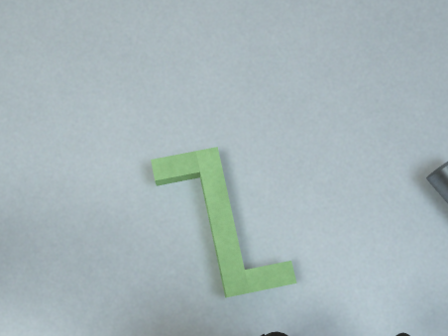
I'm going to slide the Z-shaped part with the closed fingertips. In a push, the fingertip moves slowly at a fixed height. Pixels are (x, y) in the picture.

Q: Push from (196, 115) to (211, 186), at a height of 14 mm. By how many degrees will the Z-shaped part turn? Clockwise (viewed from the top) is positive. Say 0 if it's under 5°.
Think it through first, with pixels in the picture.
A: In the picture, it goes mostly down.
The center of mass is at (221, 221).
The push's line passes through the center of mass.
Pushing down, through the center of mass, slides it with almost no turn.
Answer: 0
